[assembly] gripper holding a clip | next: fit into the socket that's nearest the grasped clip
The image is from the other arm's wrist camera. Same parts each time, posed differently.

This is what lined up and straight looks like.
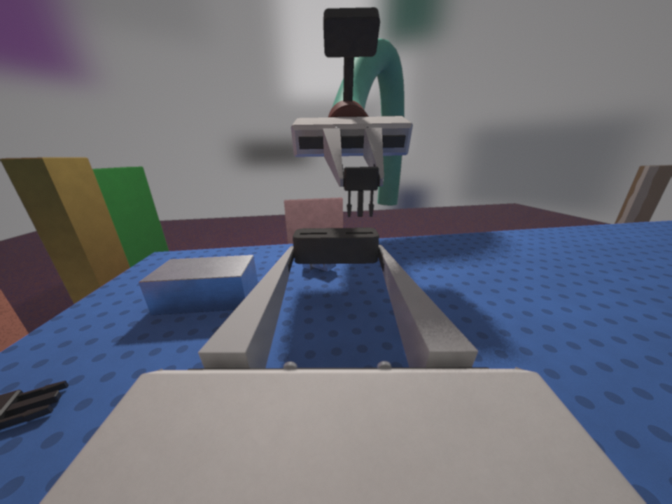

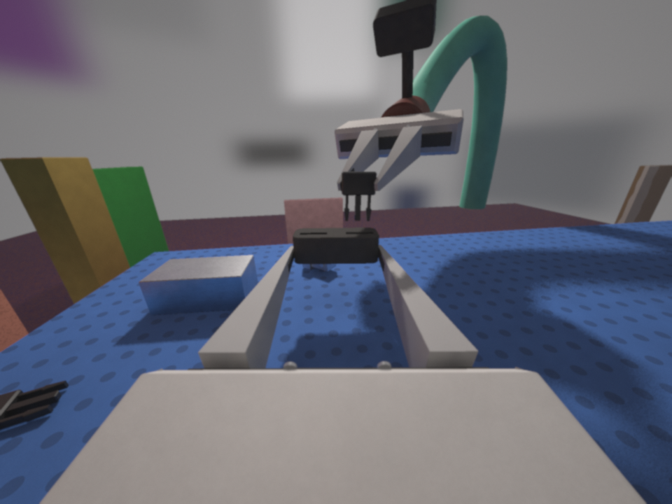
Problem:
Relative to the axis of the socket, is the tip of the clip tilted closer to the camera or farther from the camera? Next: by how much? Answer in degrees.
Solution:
1° farther

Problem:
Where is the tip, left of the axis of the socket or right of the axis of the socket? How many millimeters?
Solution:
2.0 mm left

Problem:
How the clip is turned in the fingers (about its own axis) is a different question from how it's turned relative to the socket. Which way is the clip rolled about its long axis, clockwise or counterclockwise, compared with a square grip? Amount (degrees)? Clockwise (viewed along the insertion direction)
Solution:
25° counterclockwise

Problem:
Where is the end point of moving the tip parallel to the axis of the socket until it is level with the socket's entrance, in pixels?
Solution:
[356, 233]

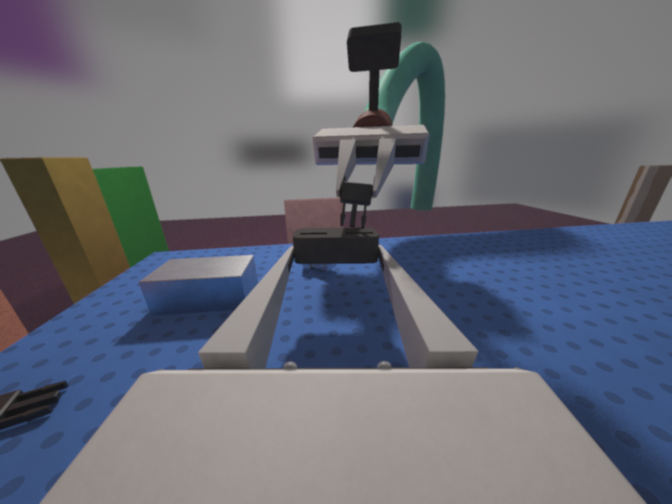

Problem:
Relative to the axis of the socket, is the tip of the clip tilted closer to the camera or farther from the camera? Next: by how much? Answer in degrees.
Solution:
33° closer

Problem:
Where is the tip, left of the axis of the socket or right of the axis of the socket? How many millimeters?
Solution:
5.9 mm left

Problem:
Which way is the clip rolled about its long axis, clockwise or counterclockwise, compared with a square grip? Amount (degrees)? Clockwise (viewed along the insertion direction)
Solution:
6° counterclockwise

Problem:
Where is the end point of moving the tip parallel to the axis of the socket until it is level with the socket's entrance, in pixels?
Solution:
[352, 233]

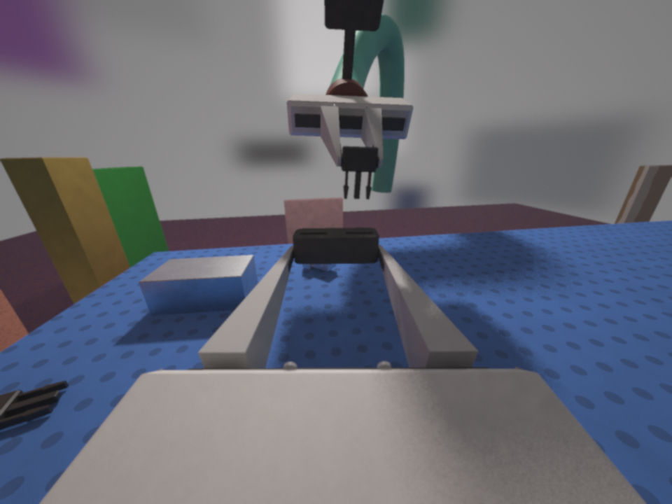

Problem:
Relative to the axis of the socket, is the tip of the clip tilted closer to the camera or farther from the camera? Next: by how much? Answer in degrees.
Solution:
3° farther

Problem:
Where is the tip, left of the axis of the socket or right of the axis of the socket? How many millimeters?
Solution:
3.0 mm left

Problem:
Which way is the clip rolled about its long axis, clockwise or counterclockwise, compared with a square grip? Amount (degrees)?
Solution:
0°

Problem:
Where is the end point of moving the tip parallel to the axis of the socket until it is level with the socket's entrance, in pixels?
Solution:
[355, 232]

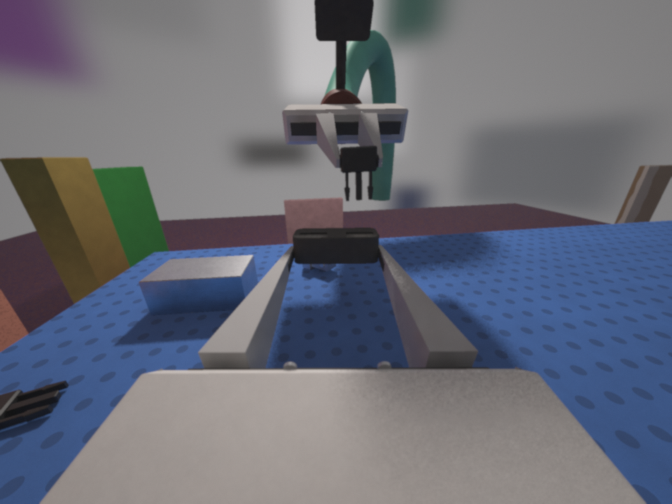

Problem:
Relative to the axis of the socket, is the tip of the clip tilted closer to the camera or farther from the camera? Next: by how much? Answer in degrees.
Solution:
1° farther

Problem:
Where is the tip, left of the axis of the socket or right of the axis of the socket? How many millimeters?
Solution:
1.2 mm left

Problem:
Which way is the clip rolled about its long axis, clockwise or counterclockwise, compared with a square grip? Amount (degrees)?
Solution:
0°

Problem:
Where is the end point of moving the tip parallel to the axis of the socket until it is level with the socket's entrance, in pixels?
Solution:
[357, 234]

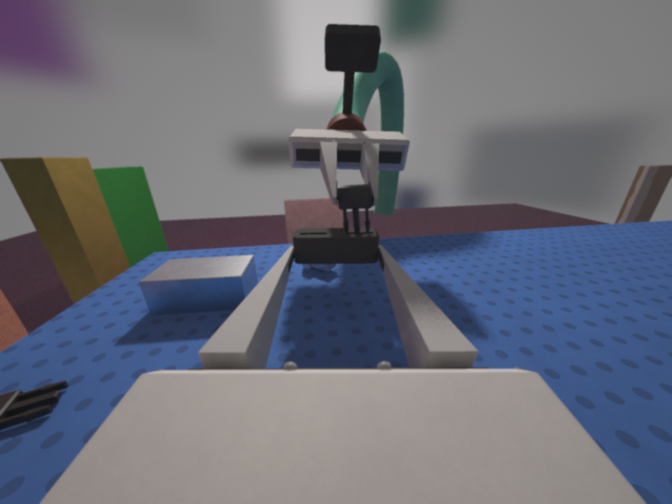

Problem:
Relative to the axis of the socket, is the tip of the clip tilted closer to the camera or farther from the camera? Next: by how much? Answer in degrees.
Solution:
10° farther

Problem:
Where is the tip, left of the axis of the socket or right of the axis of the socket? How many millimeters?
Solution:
1.6 mm left

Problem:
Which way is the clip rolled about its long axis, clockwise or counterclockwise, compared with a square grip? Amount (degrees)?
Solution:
15° clockwise

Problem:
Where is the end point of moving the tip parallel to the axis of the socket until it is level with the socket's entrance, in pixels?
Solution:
[357, 233]

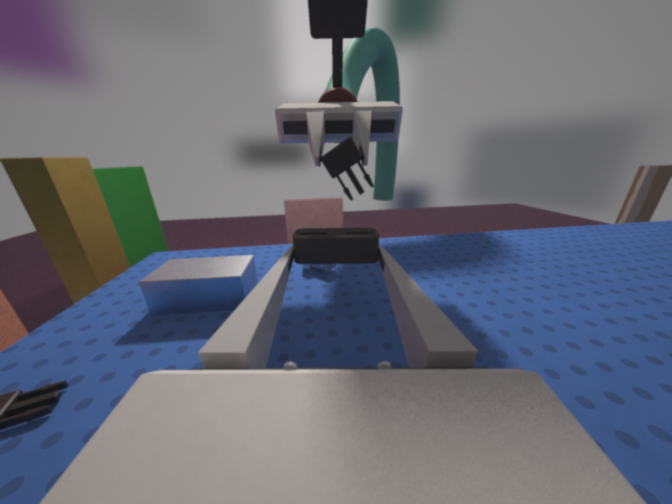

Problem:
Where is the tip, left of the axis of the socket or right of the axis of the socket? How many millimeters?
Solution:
1.1 mm right

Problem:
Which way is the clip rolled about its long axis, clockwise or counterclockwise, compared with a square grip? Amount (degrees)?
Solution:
0°

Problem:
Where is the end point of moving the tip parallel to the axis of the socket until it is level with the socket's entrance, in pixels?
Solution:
[360, 236]

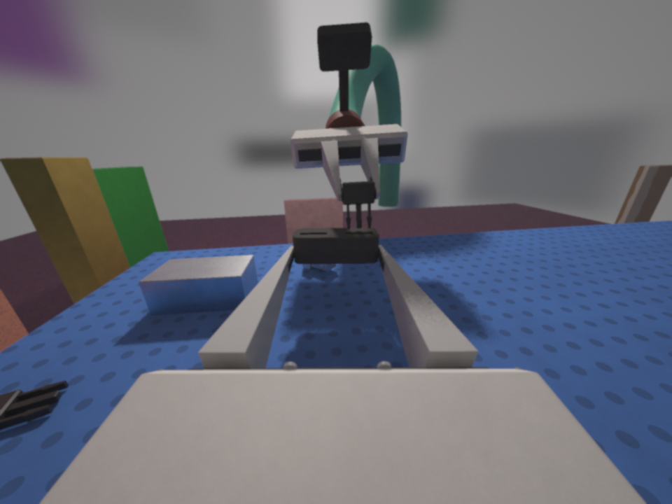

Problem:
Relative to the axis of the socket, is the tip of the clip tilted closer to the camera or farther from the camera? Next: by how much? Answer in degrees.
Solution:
0°

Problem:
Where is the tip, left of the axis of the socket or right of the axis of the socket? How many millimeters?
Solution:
0.5 mm left

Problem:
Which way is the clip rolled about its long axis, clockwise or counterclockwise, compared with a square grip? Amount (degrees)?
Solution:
0°

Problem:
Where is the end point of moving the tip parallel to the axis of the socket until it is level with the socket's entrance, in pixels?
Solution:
[358, 230]
